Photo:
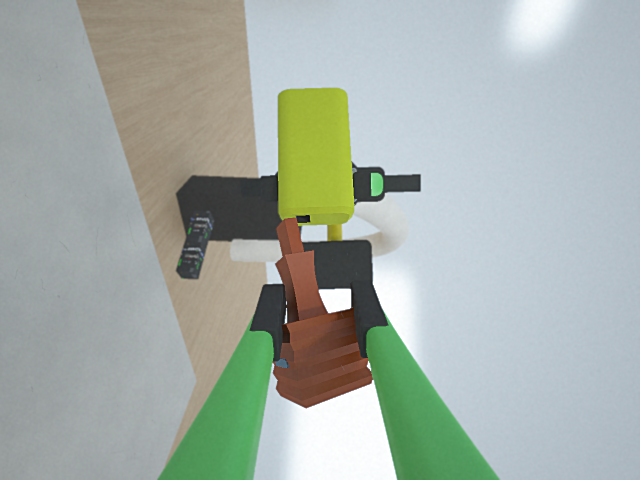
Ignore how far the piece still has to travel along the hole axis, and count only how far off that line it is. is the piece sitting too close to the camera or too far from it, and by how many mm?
too close to the camera, 18 mm
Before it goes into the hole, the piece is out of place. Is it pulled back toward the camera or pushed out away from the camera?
Pulled back
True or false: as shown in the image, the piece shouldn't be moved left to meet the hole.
True
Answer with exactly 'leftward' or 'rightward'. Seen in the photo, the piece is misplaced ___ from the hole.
leftward
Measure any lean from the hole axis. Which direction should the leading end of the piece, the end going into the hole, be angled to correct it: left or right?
right
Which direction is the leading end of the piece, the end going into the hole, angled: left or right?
left
